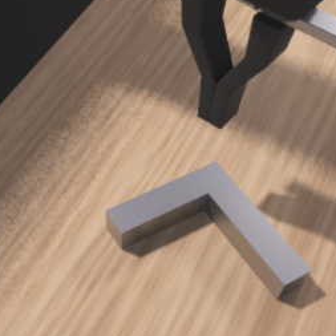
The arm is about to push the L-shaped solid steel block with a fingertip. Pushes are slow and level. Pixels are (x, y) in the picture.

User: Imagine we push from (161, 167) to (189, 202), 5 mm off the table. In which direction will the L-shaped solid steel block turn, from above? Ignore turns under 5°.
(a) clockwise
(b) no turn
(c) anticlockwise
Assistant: b
